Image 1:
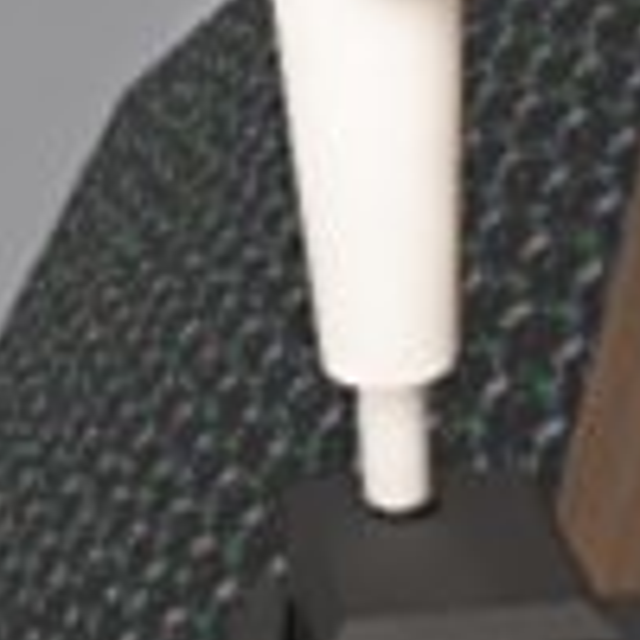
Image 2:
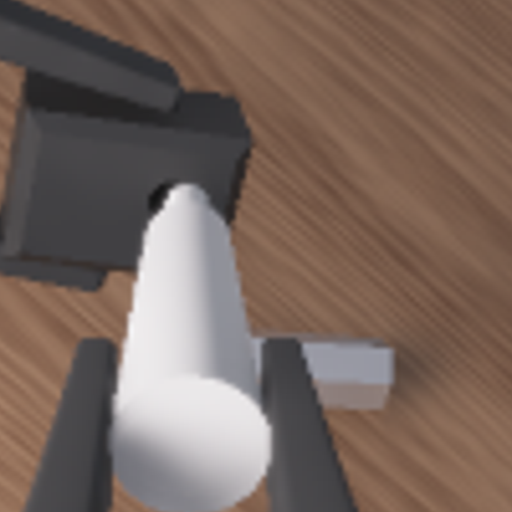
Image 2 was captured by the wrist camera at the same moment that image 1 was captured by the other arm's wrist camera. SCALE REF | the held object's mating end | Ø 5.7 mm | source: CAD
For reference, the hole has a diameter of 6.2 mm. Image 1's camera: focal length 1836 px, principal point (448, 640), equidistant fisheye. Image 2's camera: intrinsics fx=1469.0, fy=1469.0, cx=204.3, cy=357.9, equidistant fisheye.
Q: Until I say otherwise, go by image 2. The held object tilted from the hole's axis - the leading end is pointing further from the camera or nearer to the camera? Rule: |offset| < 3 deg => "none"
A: Further
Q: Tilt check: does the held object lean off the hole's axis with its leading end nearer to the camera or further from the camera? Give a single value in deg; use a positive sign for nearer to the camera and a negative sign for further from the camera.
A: -6
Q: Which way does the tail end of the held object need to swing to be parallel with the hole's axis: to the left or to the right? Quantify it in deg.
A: Right, 5 deg
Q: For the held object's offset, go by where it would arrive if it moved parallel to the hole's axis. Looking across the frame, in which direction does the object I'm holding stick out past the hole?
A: To the right.
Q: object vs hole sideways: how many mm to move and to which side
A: 2.4 mm, left
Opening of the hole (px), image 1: (407, 507)
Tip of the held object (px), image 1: (397, 491)
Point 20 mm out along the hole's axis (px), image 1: (405, 284)
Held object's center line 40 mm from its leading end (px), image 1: (371, 50)
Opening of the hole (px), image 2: (170, 201)
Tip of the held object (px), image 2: (187, 202)
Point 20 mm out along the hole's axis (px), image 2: (187, 271)
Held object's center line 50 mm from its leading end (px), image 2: (188, 373)
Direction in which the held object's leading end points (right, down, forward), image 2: [-0.01, -0.47, 0.88]
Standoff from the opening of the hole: 0.5 mm
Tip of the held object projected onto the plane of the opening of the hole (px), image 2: (187, 201)
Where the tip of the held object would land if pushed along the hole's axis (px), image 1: (397, 496)
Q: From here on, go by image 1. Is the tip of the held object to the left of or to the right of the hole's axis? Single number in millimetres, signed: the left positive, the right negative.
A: +0.8
